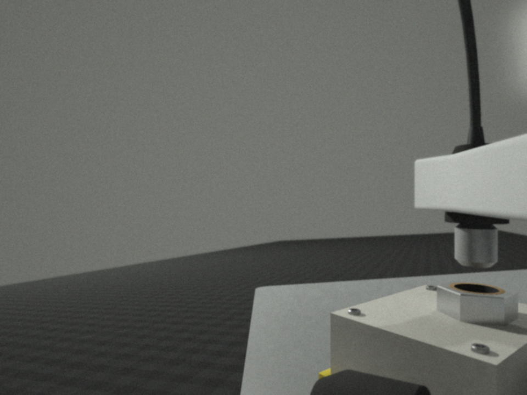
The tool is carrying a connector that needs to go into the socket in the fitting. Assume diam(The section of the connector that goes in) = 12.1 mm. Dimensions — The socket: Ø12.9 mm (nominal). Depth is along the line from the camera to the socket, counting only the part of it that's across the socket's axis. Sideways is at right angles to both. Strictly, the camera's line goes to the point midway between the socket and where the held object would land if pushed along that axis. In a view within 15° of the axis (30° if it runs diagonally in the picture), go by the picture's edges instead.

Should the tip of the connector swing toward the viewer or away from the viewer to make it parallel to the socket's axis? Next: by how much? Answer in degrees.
0°
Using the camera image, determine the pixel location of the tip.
(475, 265)
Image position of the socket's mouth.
(476, 288)
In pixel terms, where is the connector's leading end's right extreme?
(490, 266)
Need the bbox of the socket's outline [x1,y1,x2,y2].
[453, 283, 499, 293]
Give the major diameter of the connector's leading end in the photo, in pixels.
30
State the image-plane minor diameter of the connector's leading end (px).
4
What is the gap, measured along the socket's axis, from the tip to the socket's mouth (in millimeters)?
7.5
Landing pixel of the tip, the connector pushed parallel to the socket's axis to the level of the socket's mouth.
(475, 288)
